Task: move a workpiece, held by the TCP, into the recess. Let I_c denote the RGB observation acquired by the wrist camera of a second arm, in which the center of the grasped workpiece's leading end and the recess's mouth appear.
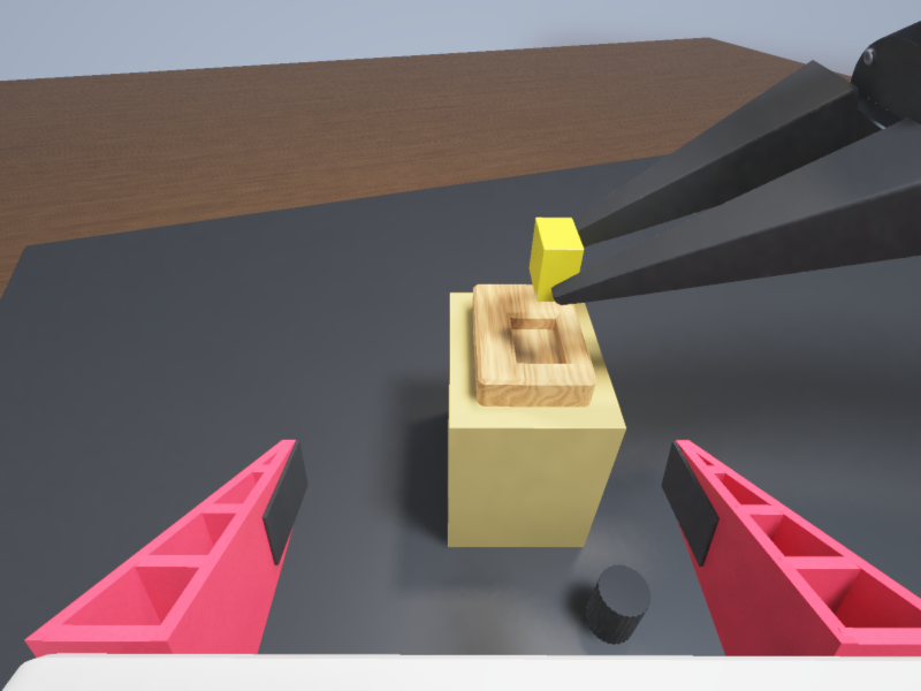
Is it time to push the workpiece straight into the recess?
Yes. It's lined up and straight, so slide it straight in.

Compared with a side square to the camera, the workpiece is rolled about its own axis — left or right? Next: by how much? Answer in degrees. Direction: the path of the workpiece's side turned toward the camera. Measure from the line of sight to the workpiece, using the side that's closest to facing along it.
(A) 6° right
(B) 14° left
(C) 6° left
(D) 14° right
D

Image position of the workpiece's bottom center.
x=550, y=284

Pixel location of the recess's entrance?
x=537, y=336

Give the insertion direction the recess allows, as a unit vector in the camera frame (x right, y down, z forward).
[-0.02, 0.76, 0.65]

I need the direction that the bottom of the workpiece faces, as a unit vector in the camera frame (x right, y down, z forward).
[-0.03, 0.76, 0.65]

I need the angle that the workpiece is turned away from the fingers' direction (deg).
62

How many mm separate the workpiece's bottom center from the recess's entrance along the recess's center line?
27 mm

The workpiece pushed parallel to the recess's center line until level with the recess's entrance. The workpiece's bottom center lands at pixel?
x=541, y=336

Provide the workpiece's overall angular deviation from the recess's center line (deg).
0
